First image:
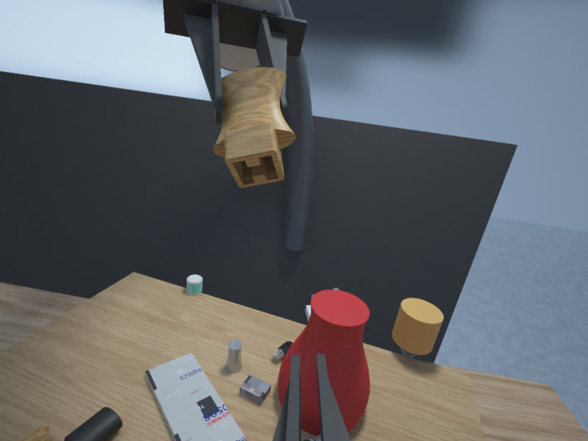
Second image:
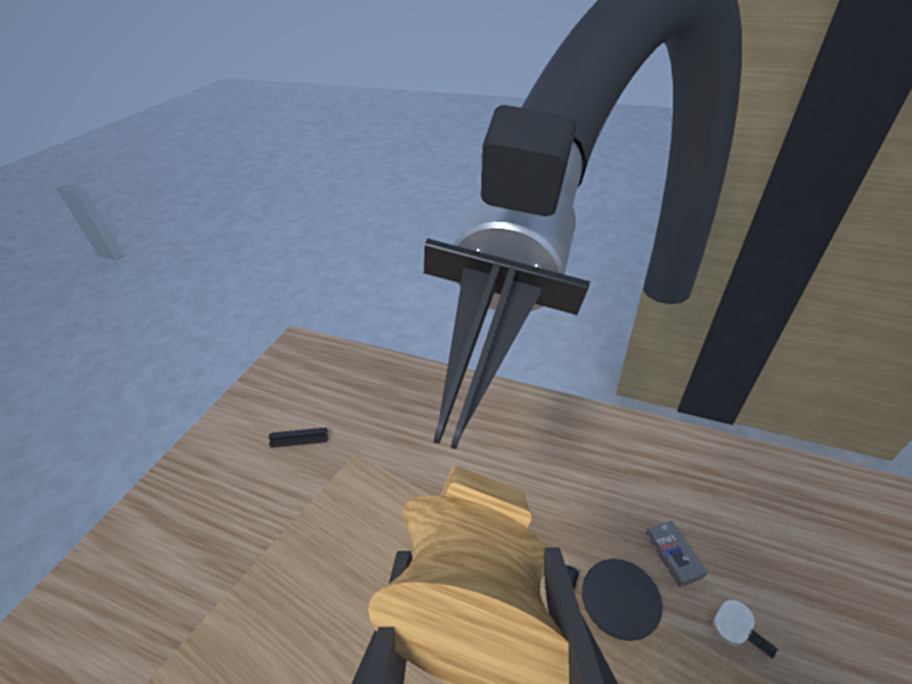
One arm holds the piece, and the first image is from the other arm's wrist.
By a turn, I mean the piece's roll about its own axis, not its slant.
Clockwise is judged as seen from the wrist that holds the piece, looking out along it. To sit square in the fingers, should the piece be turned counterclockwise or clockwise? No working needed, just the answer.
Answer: Counterclockwise
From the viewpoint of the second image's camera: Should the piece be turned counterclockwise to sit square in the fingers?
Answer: Yes
